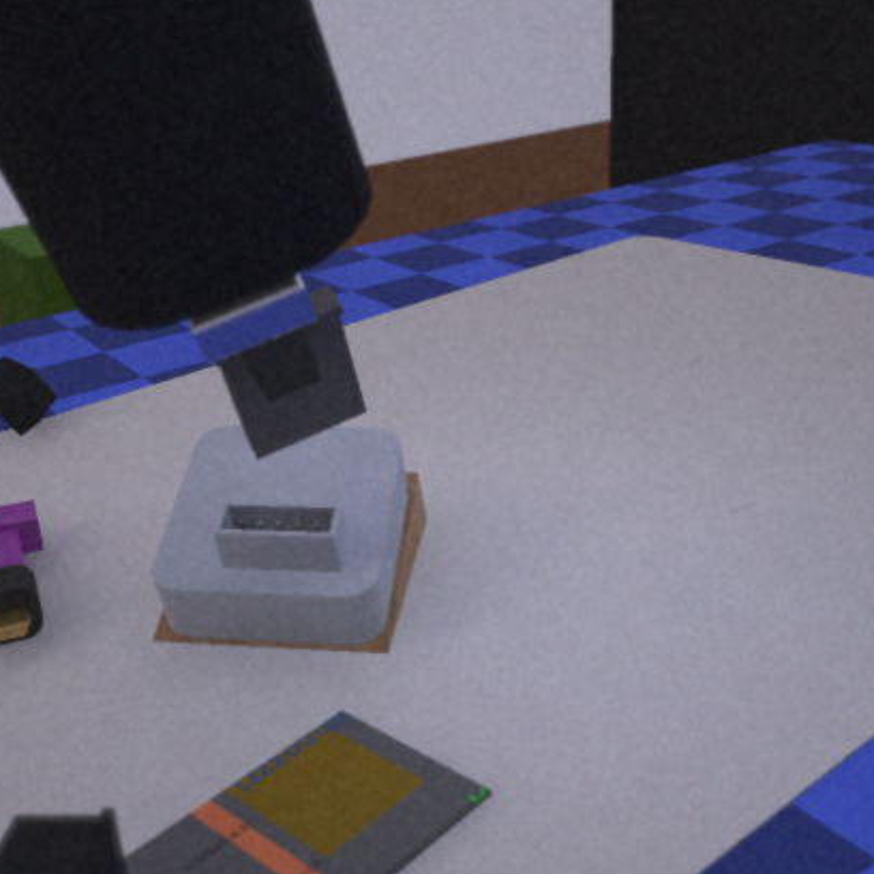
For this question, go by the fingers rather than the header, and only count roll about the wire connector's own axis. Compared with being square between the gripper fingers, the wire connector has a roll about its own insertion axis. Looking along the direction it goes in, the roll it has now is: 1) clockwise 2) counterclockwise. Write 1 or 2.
2
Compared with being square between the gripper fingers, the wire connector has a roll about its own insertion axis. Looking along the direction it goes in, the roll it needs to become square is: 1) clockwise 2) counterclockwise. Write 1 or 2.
1
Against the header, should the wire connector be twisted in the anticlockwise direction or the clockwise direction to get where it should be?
clockwise
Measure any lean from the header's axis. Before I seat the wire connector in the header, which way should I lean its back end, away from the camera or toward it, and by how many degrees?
Away from the camera, by 3 degrees.
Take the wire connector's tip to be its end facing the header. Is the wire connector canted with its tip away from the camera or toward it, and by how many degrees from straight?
Tip away from the camera, 3°
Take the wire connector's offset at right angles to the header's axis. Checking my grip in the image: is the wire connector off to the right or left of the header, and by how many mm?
Right, 10 mm
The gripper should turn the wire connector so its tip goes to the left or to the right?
So the tip goes to the left.
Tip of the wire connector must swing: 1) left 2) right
1
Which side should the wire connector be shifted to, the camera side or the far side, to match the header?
The far side, 3 mm.
